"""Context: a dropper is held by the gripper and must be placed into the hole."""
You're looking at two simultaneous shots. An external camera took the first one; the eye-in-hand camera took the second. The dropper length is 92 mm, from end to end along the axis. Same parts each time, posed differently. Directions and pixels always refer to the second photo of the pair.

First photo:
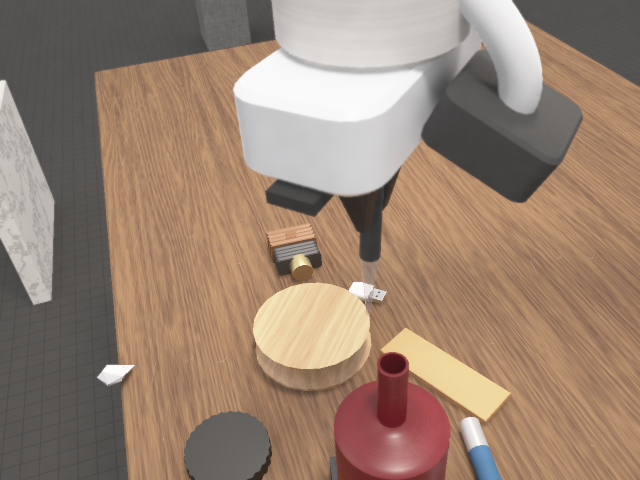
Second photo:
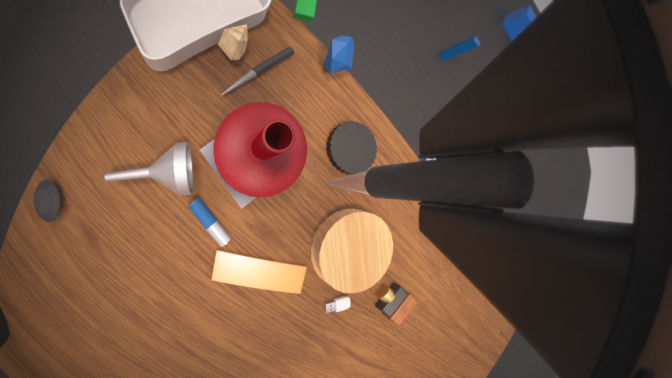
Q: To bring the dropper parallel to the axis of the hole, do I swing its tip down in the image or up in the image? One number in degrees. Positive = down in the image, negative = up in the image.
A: -1.9
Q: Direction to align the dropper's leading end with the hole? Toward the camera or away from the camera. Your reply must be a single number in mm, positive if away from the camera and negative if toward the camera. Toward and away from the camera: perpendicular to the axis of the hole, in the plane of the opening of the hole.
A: -18.1
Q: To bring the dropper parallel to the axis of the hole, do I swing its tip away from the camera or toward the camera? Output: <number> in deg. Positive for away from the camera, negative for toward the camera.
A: -2.2
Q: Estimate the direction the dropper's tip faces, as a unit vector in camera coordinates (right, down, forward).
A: [-0.38, -0.01, 0.92]

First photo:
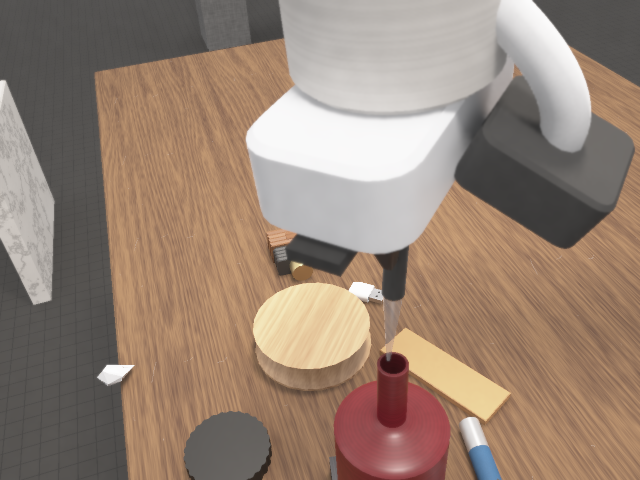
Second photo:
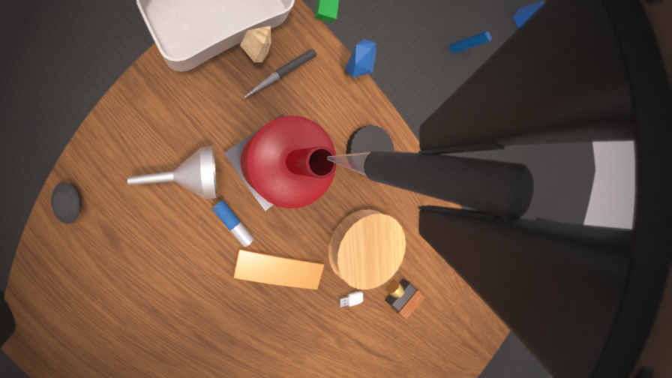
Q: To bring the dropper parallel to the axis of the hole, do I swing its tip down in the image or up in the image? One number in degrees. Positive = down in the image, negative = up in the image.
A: +3.7
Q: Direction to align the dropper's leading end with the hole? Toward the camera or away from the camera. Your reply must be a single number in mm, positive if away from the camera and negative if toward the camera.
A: -1.7
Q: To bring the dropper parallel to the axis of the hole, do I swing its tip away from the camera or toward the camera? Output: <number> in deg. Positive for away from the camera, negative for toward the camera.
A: -1.0
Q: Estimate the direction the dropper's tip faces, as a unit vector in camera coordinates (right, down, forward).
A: [-0.39, -0.16, 0.90]

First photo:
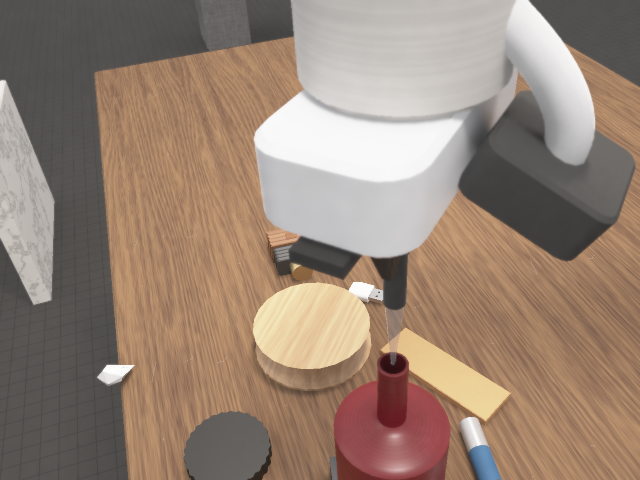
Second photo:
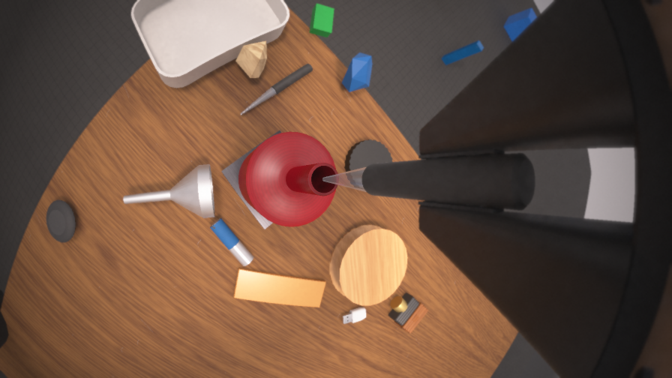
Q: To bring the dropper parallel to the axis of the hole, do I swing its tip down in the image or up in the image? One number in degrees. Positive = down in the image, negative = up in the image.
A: 0.0
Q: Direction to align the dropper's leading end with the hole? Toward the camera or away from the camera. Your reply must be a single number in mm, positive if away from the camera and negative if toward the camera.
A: 0.0
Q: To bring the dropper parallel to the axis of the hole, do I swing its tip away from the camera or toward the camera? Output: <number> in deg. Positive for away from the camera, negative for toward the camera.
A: 0.0
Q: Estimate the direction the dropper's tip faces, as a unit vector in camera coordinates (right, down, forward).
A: [-0.42, -0.04, 0.90]

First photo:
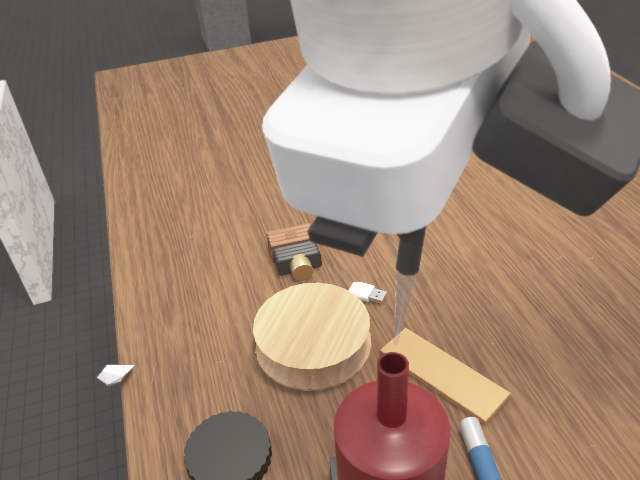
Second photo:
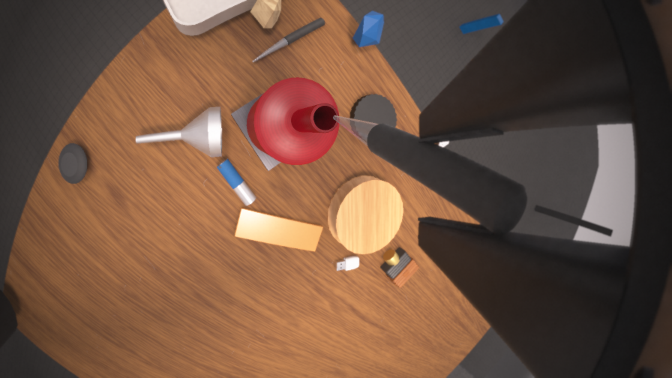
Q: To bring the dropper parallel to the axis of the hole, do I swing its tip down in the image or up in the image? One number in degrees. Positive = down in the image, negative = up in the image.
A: +11.0
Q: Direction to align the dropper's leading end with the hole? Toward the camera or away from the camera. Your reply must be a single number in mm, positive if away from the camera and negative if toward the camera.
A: +0.9
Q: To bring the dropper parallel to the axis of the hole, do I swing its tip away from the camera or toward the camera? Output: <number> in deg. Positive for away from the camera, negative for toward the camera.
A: -3.7
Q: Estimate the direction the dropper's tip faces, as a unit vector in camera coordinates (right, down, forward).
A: [-0.35, -0.40, 0.84]

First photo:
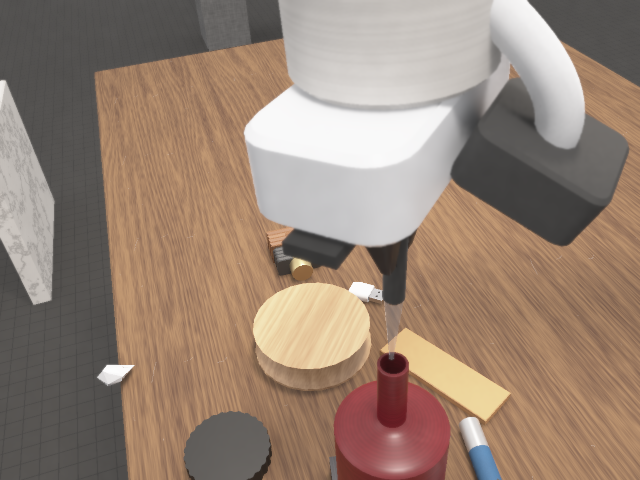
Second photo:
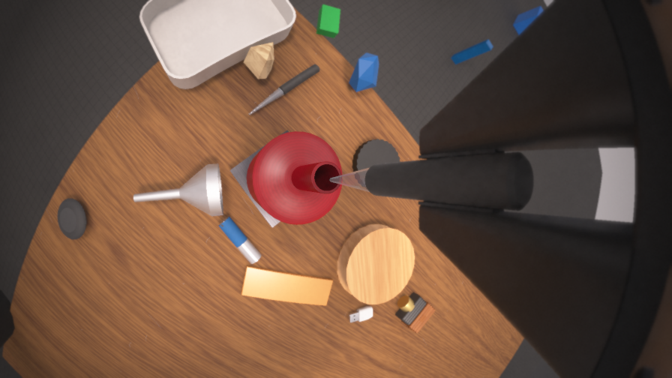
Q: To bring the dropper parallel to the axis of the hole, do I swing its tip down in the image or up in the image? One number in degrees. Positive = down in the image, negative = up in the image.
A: -0.2
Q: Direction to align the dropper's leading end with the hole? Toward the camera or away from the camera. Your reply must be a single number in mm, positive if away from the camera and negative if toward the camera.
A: -1.3
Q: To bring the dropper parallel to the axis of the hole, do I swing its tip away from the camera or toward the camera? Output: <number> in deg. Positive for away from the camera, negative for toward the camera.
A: -0.7
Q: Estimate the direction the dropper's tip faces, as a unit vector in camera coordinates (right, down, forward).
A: [-0.37, -0.03, 0.93]
